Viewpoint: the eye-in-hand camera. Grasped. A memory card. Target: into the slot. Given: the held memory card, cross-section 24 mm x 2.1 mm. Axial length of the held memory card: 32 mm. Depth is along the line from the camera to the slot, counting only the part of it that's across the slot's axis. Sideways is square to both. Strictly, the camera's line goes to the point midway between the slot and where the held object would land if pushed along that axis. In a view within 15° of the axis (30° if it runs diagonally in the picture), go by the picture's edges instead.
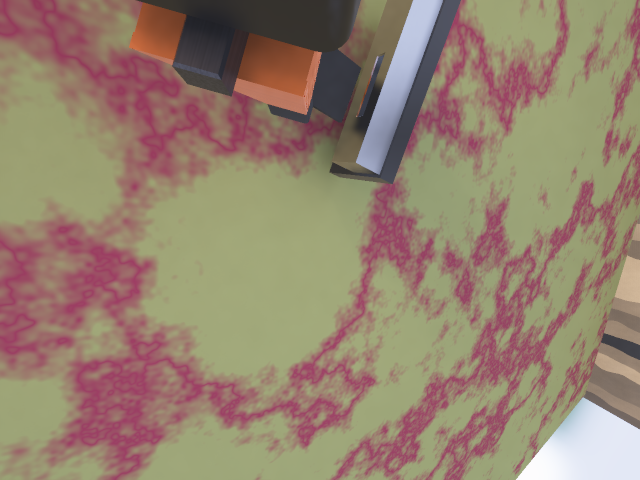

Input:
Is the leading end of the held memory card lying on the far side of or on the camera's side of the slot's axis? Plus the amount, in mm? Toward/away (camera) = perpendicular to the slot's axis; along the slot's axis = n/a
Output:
far side, 4 mm
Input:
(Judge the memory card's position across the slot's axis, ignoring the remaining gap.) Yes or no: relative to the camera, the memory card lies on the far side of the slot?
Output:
Yes
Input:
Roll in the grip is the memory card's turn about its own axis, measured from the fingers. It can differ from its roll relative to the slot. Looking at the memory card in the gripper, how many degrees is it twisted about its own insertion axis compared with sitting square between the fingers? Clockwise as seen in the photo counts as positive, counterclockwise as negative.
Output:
9°
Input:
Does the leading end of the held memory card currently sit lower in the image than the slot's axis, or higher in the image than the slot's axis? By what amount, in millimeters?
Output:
lower, 8 mm
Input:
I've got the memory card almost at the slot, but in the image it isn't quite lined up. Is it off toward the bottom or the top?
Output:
bottom
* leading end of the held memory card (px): (350, 96)
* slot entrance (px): (370, 85)
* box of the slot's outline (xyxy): [357, 53, 384, 116]
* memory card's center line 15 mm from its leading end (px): (323, 77)
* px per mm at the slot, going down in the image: 2.7
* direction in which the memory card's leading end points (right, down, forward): [0.80, 0.22, 0.55]
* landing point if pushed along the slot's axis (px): (356, 100)
